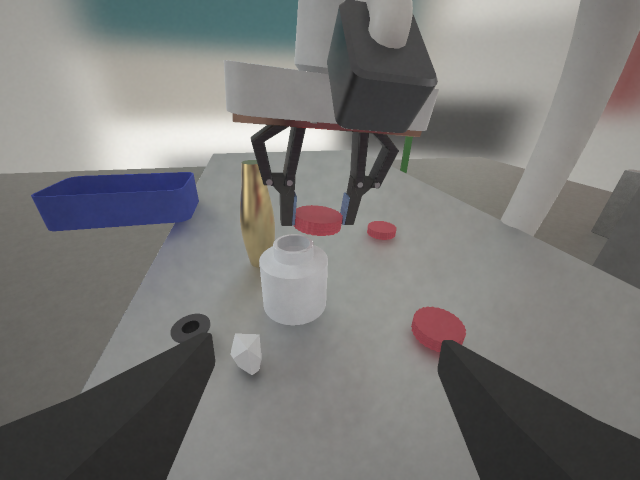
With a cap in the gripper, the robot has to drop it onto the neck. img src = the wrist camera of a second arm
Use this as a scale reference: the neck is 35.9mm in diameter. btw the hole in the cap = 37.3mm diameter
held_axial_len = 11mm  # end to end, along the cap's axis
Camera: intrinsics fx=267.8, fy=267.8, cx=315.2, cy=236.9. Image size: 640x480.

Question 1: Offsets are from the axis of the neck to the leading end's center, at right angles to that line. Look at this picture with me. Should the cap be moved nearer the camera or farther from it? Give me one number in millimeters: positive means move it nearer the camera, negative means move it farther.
+5 mm
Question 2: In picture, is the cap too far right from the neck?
Yes
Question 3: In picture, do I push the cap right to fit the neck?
No
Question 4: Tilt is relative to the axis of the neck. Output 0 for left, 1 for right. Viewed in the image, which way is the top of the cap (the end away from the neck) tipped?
1
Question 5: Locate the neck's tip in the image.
(293, 242)
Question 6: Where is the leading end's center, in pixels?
(316, 225)
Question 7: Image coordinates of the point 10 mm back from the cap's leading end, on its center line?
(318, 214)
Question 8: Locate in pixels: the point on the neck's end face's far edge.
(294, 234)
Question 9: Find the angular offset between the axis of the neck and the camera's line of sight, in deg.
61°
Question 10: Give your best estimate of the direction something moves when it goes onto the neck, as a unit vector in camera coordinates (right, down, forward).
[-0.01, 0.88, 0.47]
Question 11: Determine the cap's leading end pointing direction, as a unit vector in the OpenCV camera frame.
[-0.10, 0.89, 0.44]
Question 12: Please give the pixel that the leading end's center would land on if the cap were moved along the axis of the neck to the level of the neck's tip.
(316, 240)
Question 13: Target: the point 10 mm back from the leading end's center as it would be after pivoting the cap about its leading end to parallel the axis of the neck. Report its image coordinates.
(317, 215)
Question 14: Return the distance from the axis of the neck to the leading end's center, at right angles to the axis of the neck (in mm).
21 mm
